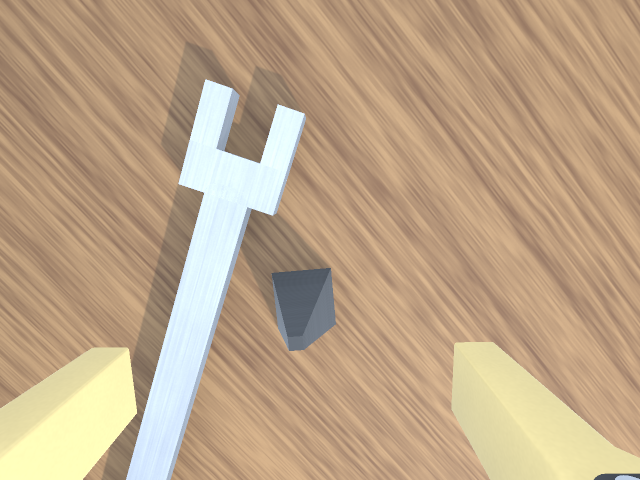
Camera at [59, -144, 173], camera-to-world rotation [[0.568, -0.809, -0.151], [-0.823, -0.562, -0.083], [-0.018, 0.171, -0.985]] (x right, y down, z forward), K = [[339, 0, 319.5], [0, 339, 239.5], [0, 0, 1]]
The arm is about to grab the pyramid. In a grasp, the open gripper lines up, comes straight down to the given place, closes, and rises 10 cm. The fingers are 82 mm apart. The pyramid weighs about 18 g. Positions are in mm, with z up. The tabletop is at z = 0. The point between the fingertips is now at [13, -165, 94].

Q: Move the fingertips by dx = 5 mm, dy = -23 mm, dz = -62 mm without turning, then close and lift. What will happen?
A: It's held firmly, and lifts cleanly.

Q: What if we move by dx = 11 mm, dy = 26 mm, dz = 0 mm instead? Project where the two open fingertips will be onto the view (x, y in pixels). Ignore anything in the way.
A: [63, 292] and [396, 286]

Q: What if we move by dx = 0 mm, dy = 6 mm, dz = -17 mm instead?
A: [146, 338] and [415, 334]
